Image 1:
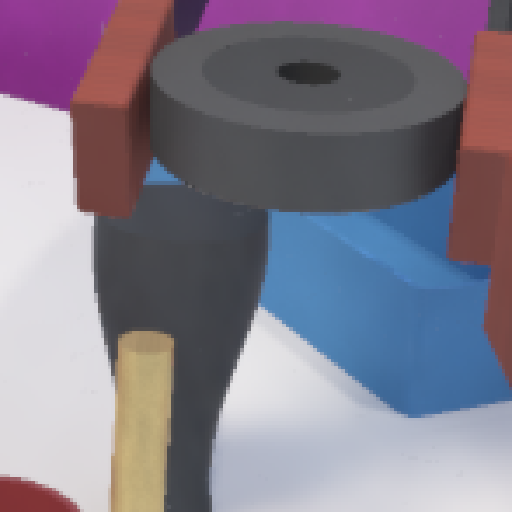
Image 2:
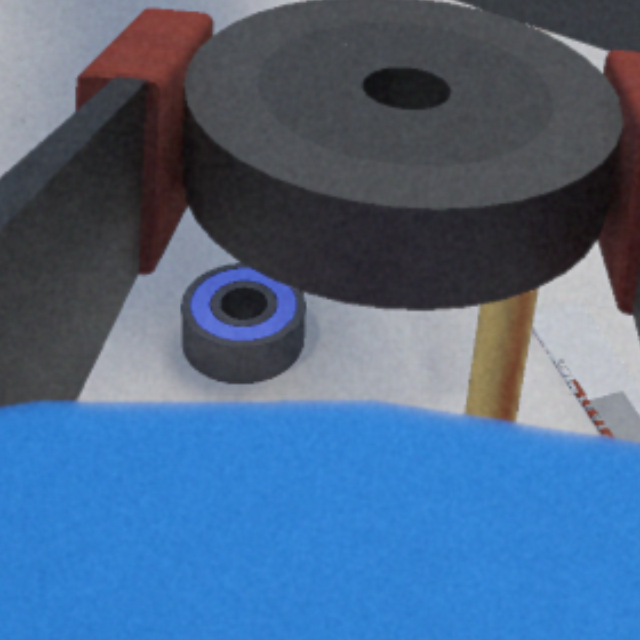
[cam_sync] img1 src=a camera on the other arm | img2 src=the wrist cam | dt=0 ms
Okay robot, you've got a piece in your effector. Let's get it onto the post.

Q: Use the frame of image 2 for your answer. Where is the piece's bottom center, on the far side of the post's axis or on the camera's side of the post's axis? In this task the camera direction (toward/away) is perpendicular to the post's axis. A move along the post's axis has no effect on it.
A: Camera's side
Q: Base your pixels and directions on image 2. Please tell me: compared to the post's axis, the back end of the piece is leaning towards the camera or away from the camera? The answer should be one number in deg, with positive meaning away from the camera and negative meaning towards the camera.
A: +6.1
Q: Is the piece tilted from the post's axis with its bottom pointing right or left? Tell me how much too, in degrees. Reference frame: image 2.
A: 0.2° left
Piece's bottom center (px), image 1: (303, 149)
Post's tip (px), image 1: (146, 342)
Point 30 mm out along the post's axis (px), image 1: (158, 152)
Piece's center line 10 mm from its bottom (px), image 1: (307, 91)
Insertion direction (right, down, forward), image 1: [-0.08, 0.95, 0.31]
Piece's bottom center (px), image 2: (396, 185)
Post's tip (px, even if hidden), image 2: (521, 216)
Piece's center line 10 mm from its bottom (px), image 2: (404, 111)
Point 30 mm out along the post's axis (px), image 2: (548, 41)
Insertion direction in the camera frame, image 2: [-0.10, 0.83, 0.55]
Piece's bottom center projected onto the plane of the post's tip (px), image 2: (383, 338)
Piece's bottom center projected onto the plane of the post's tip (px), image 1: (290, 293)
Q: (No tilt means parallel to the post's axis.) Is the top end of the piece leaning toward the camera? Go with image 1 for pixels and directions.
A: Yes
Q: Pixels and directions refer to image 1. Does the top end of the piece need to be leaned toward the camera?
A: No
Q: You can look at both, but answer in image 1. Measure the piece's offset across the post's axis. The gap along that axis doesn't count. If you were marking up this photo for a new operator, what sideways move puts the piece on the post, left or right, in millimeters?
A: Left, 22.1 mm
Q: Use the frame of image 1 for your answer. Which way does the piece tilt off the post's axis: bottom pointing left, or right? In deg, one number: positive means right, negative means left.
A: +1.5
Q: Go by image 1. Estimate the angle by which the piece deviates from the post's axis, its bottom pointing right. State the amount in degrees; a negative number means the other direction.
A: +1.5
